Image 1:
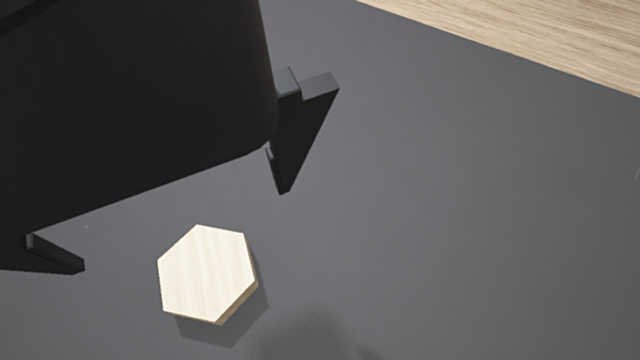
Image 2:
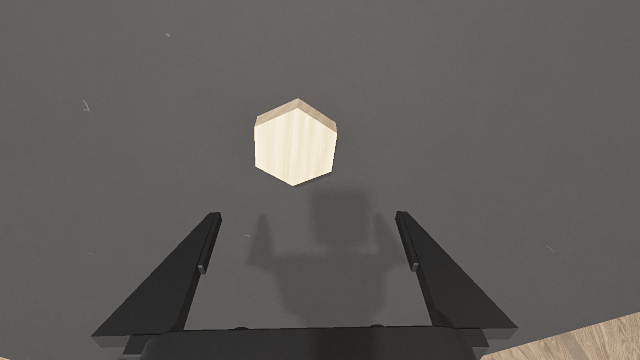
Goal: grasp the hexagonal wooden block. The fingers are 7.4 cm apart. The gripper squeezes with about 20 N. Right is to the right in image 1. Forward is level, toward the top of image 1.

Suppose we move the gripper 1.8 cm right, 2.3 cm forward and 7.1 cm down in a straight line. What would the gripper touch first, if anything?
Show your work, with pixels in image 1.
Path of the gripper's tip: (185, 226) to (266, 235)
Height above the table: 6.3 cm to -0.8 cm
After 5.5 cm, a finger hits the hexagonal wooden block at (179, 265).
Answer: The hexagonal wooden block
